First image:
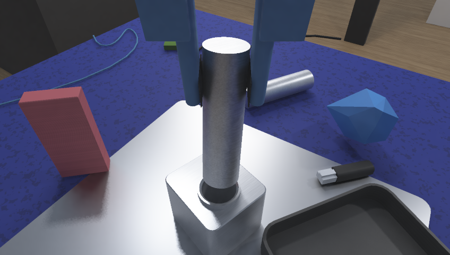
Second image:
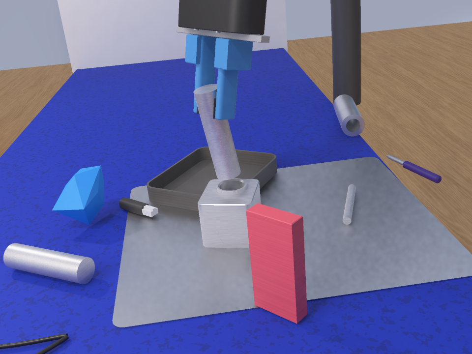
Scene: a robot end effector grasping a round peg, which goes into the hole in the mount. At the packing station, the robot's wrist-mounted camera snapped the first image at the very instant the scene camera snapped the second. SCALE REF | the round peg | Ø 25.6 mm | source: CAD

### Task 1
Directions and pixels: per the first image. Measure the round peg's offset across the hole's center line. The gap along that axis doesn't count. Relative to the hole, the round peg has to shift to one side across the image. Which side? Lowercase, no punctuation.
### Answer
left

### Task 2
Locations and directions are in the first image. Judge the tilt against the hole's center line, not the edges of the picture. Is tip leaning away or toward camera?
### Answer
toward

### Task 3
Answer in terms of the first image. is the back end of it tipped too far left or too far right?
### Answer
right

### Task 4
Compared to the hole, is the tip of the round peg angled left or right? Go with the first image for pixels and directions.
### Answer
Left.

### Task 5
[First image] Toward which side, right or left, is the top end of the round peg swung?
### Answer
right
